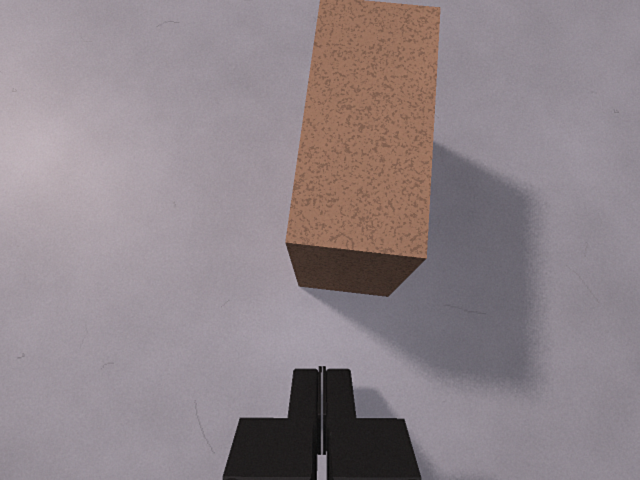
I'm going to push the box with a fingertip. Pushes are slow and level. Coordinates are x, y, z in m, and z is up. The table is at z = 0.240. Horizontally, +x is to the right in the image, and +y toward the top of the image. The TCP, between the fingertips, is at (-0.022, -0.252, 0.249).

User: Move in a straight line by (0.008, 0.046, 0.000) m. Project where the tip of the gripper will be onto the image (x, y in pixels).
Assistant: (345, 245)

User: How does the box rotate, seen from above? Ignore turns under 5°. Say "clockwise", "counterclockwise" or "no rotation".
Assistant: no rotation

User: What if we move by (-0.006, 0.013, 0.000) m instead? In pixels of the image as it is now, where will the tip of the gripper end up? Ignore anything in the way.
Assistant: (302, 342)
